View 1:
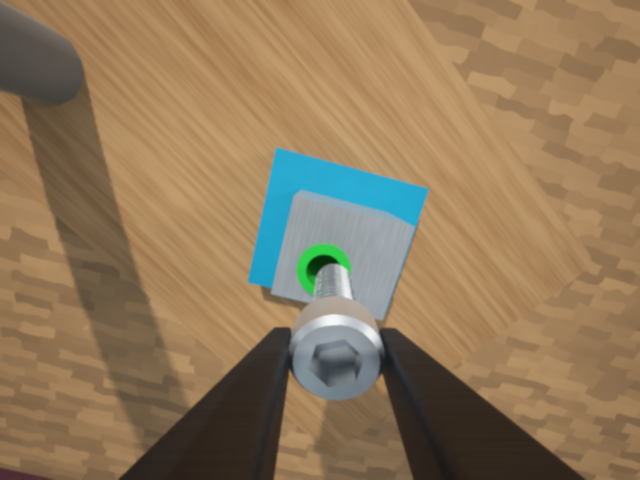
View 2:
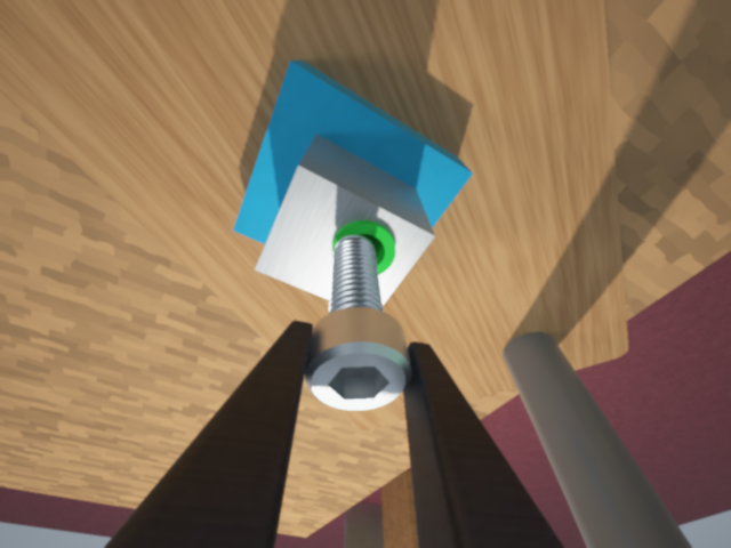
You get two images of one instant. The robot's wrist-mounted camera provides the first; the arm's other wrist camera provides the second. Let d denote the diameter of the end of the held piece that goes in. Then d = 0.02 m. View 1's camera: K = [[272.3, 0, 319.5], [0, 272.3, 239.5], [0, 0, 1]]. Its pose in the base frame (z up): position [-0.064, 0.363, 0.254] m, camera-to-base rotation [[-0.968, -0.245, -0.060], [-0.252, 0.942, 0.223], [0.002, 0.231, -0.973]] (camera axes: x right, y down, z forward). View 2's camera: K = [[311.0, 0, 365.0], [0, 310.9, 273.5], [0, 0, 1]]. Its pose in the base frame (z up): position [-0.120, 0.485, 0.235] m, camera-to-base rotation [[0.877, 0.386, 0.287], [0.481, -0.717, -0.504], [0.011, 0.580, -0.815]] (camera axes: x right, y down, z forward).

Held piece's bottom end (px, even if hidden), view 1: x=333, y=279
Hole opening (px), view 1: x=323, y=271
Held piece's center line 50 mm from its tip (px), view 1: x=335, y=327
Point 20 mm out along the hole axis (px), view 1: x=324, y=285
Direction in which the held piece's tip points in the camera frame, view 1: [0.04, -0.23, 0.97]
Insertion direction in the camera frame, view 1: [0.00, -0.23, 0.97]
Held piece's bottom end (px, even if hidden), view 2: x=354, y=252
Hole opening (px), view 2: x=363, y=252
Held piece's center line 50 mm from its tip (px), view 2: x=356, y=331
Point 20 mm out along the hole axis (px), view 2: x=364, y=276
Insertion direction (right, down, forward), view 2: [-0.01, -0.58, 0.81]
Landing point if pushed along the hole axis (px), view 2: x=354, y=245
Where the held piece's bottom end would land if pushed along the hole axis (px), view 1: x=332, y=275

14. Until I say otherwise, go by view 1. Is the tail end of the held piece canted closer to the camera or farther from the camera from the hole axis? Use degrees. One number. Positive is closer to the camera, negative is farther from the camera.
0

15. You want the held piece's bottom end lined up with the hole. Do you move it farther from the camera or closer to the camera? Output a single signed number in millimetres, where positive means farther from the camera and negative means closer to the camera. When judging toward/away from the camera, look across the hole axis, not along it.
-3.2

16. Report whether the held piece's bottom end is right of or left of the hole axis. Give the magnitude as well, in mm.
Right, 5.0 mm

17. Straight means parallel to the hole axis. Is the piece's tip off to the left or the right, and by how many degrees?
The right, 2°

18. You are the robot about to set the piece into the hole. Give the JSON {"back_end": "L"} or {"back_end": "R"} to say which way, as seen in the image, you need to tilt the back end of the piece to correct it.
{"back_end": "R"}

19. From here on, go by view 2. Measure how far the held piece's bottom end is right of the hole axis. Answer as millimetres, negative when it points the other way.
-4.6
